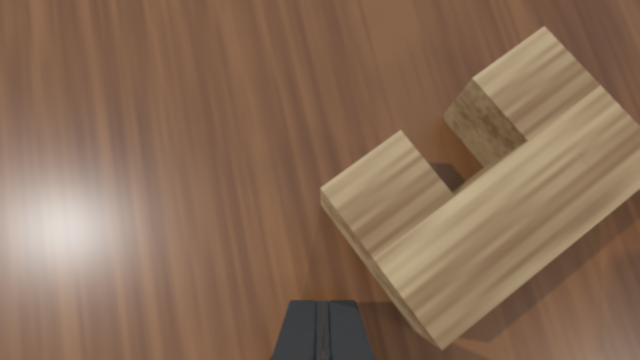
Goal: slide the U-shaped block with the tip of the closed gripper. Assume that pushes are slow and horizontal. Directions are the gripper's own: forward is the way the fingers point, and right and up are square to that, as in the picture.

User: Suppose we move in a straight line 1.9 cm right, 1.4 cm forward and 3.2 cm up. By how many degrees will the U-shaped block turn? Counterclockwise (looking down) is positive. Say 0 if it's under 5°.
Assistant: -17

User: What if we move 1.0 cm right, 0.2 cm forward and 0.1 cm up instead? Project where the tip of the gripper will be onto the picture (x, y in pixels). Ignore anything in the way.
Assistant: (356, 320)

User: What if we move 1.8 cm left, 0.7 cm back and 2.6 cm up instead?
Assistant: (254, 248)

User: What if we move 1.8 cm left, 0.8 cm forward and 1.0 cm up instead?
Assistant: (264, 281)
